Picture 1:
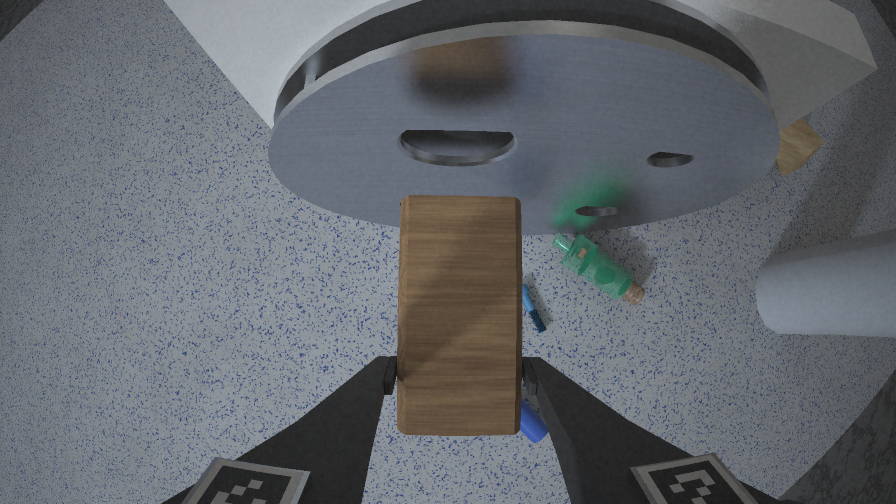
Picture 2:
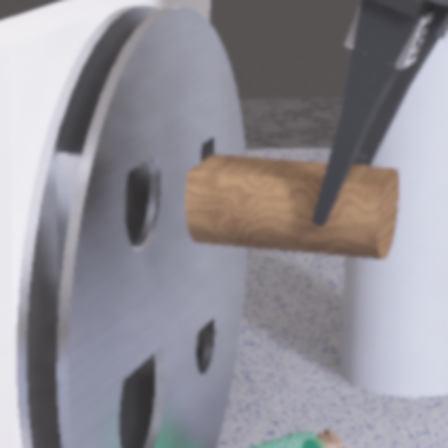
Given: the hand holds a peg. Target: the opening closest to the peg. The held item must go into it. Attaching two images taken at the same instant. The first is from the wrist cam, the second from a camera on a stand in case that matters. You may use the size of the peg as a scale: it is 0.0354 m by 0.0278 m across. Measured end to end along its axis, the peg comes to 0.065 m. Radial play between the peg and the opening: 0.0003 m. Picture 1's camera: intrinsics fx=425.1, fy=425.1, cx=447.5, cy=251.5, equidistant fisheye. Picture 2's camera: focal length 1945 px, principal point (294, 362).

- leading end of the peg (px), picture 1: (460, 205)
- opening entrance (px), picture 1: (457, 145)
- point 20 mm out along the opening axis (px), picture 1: (457, 206)
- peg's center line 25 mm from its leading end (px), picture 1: (460, 290)
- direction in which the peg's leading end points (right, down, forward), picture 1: [0.01, -0.99, 0.15]
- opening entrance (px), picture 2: (143, 195)
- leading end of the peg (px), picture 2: (201, 191)
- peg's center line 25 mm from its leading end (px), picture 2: (272, 197)
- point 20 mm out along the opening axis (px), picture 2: (199, 200)
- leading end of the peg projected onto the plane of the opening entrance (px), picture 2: (144, 186)
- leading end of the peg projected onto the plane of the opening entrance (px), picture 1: (461, 142)

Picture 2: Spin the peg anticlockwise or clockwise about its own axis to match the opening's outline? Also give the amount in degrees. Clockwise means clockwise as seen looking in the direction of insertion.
0°

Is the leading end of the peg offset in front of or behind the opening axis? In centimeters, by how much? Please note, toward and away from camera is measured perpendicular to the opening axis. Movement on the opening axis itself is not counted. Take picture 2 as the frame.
0.03 cm behind
